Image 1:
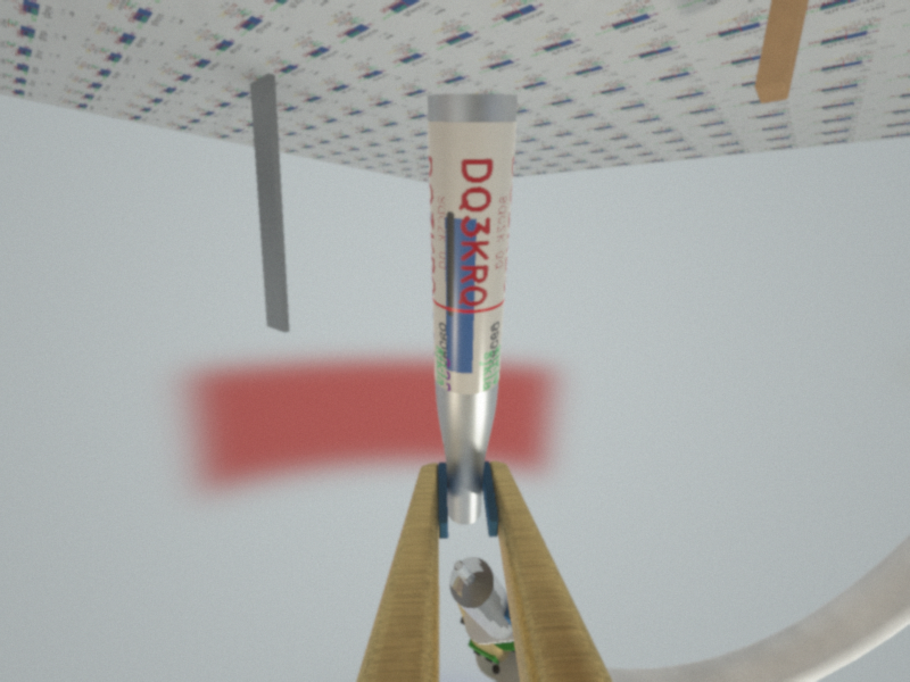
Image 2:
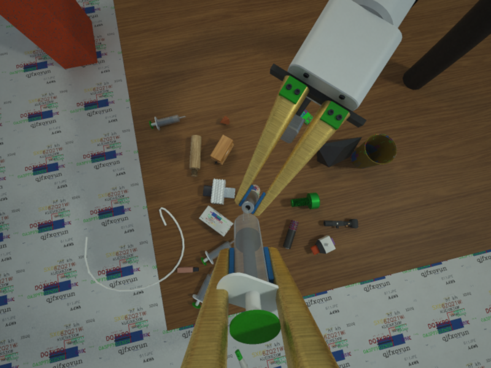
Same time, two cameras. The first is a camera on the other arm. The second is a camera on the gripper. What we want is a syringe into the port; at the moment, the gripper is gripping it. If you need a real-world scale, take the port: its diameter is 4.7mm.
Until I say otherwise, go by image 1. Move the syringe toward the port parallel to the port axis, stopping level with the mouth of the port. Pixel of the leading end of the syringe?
x=458, y=519

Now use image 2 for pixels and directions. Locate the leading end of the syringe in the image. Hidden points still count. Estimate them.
x=245, y=209

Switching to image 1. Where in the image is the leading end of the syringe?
x=458, y=565

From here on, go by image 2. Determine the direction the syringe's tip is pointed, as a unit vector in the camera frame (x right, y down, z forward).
[-0.04, -0.45, 0.89]

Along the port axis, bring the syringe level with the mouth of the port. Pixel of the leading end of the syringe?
x=247, y=203

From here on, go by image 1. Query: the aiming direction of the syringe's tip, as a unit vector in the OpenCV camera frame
[-0.27, -0.70, -0.66]

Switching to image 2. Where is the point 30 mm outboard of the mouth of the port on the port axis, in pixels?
x=244, y=216

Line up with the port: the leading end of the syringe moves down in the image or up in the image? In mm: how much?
Down, 3.8 mm

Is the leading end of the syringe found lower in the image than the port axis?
No

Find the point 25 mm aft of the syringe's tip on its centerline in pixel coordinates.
x=247, y=230

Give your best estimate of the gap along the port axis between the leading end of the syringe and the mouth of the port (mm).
23.8 mm

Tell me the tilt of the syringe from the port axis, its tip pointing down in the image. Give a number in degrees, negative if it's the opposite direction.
-20

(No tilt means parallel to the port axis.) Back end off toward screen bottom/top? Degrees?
Toward screen bottom, 20°

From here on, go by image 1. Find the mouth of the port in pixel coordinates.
x=464, y=510

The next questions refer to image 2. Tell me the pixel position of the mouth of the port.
x=247, y=207

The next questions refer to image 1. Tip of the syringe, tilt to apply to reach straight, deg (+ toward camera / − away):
-14°
